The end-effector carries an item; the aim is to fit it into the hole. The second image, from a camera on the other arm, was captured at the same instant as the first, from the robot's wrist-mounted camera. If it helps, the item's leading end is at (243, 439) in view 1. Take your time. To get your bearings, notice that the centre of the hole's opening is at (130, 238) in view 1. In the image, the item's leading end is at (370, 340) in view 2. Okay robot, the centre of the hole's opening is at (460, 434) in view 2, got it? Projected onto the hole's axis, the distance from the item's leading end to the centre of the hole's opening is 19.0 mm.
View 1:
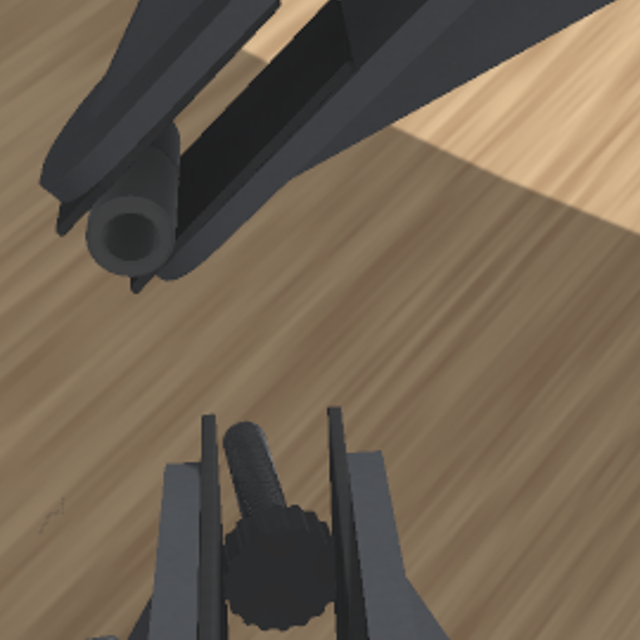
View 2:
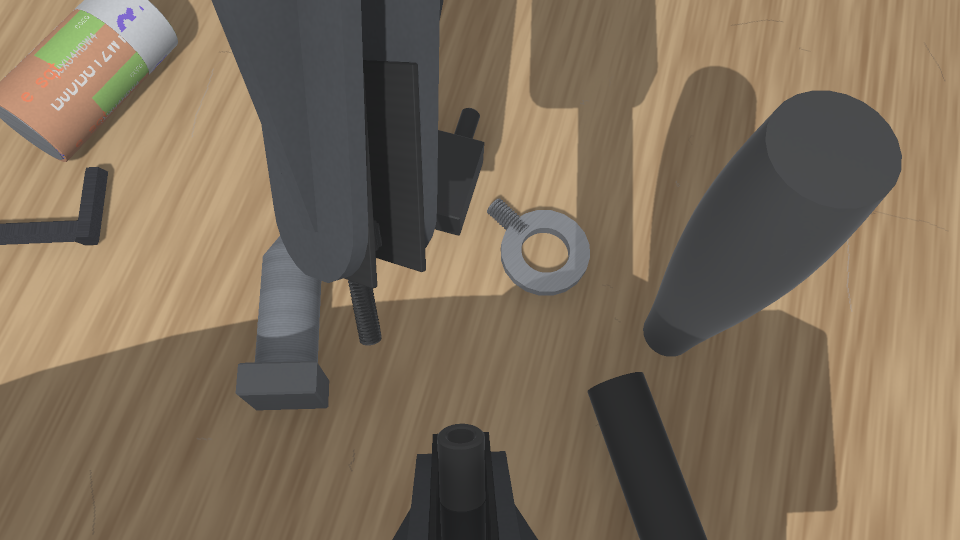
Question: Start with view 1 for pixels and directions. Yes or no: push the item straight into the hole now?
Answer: No. Tilt the item's tail end 8° left, pivoting on its tip. Shift the item 11.3 mm left and 10.2 mm closer to the camera. Then push it straight in.
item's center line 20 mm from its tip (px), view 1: (281, 572)
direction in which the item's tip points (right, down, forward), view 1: [-0.21, -0.30, 0.93]
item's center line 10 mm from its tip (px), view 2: (361, 289)
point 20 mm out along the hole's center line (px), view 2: (458, 334)
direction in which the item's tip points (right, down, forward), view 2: [0.10, 0.90, 0.42]
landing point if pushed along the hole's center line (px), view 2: (377, 435)
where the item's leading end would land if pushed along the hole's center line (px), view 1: (241, 334)
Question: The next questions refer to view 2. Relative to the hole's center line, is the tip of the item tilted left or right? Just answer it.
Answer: right
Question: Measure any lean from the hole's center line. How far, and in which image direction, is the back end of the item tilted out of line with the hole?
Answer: 6° to the left
